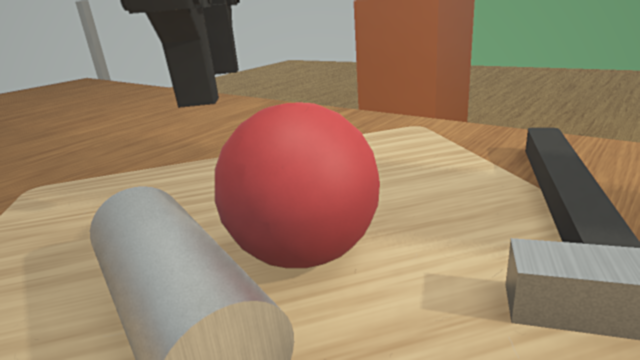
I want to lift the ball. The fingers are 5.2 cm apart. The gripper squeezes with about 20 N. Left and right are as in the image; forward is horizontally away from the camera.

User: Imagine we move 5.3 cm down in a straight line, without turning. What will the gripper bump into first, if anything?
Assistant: The ball
